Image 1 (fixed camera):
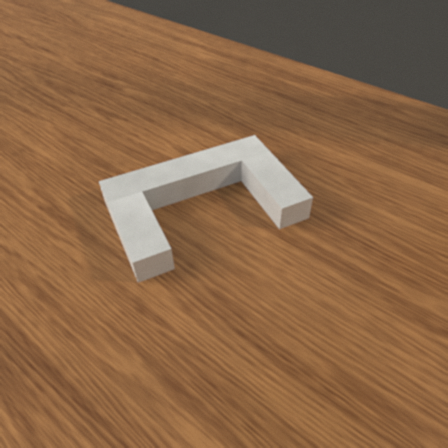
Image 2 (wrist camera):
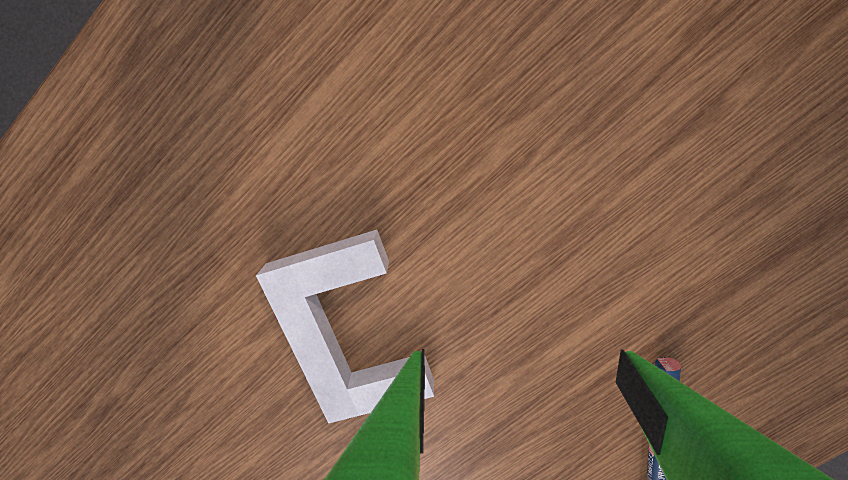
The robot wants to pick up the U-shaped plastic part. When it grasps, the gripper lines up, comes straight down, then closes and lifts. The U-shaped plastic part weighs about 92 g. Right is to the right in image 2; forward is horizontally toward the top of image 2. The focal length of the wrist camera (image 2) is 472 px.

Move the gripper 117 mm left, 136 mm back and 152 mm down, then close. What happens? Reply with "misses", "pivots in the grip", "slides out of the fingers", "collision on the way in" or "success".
collision on the way in

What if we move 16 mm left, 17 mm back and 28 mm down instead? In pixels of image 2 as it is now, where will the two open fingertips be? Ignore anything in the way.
(383, 358) and (542, 358)

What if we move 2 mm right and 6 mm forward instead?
(429, 348) and (625, 348)

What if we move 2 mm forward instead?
(424, 359) and (618, 360)

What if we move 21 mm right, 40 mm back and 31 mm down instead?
(478, 403) and (628, 404)

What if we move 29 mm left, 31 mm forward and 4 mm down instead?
(328, 271) and (529, 271)

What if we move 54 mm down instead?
(426, 289) and (570, 288)
